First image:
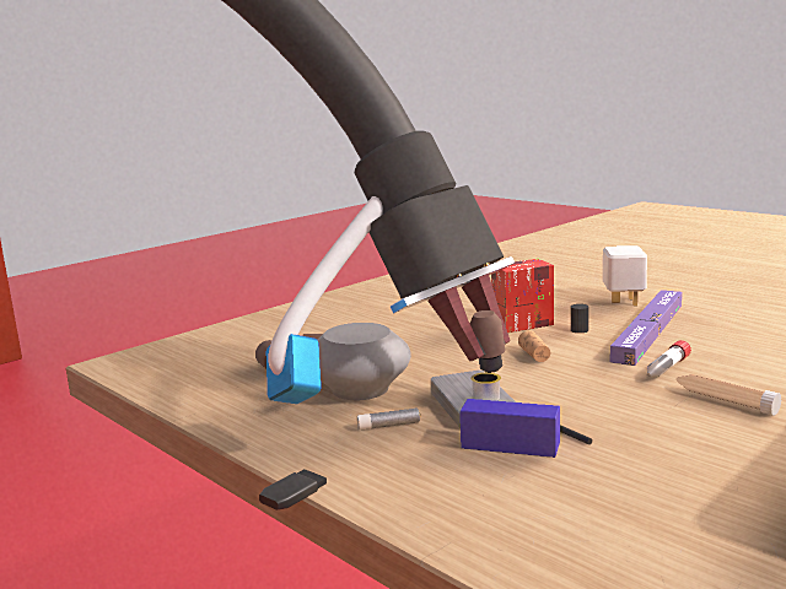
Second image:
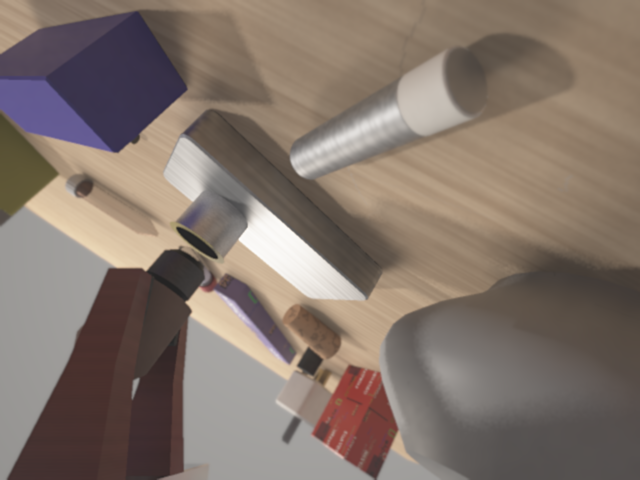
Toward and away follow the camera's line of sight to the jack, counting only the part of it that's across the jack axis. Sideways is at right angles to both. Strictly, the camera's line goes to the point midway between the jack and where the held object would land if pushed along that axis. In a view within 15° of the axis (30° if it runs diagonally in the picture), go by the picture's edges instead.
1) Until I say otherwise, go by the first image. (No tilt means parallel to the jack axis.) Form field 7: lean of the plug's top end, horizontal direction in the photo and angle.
Left, 6°

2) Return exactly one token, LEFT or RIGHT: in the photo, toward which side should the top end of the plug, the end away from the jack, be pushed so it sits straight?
RIGHT

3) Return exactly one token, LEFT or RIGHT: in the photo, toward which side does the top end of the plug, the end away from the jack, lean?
LEFT

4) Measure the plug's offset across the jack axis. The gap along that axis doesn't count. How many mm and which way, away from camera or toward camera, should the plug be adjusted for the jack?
4 mm toward the camera.

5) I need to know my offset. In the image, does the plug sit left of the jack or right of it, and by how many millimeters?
Right of it, 4 mm

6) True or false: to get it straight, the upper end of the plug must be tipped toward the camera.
False

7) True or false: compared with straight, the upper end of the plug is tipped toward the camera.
True

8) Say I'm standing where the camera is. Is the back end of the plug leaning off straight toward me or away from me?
Toward
